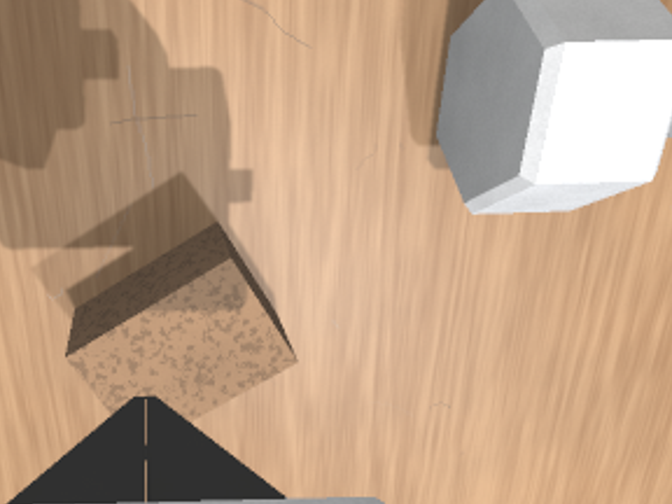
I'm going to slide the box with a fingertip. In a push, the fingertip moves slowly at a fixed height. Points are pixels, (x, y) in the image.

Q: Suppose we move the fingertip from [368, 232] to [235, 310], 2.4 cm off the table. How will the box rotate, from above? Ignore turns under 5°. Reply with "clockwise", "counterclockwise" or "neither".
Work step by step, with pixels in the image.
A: In the image, it goes mostly left.
The center of mass is at [179, 334]. Projected to the push's height, it's at [180, 342].
The push's line passes through the center of mass.
Pushing left, through the center of mass, slides it with almost no turn.
Answer: neither
